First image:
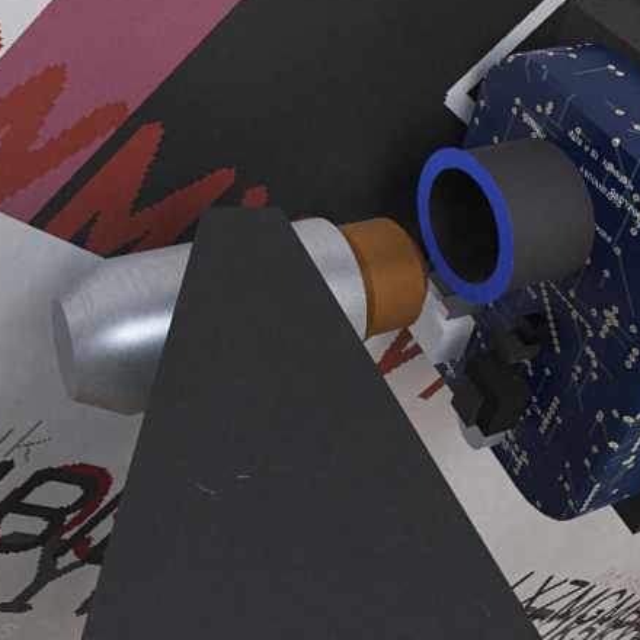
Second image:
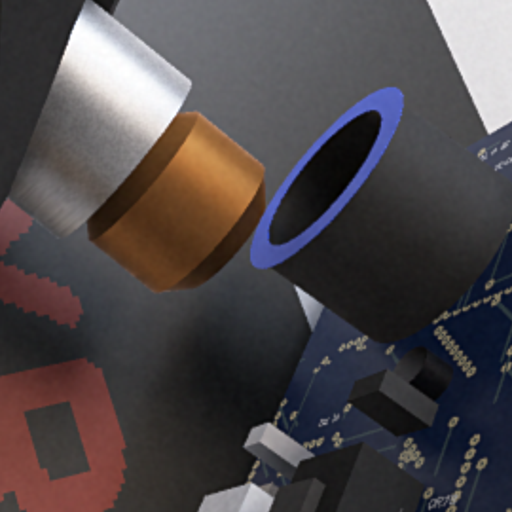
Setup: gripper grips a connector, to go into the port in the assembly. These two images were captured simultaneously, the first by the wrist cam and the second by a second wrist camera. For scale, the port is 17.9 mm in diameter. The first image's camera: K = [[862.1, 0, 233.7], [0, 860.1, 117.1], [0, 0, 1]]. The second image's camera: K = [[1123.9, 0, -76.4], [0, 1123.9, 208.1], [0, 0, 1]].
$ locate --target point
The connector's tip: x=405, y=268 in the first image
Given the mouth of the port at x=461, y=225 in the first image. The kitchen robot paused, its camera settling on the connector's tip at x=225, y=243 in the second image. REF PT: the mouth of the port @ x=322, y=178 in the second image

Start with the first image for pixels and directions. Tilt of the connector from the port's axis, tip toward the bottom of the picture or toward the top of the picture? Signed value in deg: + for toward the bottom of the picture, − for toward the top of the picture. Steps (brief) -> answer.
Tip at x=405, y=268
50 mm back along its center line: x=101, y=339
If it were straight, that would be at x=98, y=345
The difference has a component of 4.7 px toward the top of the picture
At about 7.35 px/mm, that's 4.7 / 7.35 = 0.6 mm
Its back end leans asin(0.6 / 50) = 1° that way, so its tip points toward the bottom of the picture
So: +1

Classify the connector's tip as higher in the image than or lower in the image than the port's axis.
lower

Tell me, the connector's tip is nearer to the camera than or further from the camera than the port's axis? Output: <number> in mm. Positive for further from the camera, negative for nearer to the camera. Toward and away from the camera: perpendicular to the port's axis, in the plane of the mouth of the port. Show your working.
The first image: tip at x=405, y=268, port at x=461, y=225
The second image: tip at x=225, y=243, port at x=322, y=178
Let g be the gap along the axis, d the offset away from the first image's camera, and s the offset downward in the first image
s ≈ 4.4 mm
In the first image it looks 10.4 mm out along the axis: 0.84 g + 0.54 d - 0.01 s = 10.4
In the second image it looks 11.3 mm across the axis (down is positive): 1.0 d - 0.03 s = 11.3
Solving: g = 5.1 mm, d = 11.4 mm
So: +11.4

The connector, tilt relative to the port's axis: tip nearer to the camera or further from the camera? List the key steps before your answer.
If it were straight, the connector would be seen about 62° from end-on
It's seen about 58° from end-on
Its back end leans 62 - 58 = 4° nearer to the camera, so its tip points further from the camera
So: further

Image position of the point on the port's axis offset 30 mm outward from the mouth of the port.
x=280, y=268

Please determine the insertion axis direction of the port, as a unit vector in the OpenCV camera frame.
[0.93, -0.16, 0.33]

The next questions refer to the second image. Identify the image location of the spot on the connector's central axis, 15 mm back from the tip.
x=115, y=154

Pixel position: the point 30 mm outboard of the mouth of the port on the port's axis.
x=96, y=16

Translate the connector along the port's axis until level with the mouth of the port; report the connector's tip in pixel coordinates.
x=263, y=271

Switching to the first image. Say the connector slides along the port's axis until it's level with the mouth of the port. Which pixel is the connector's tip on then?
x=431, y=262
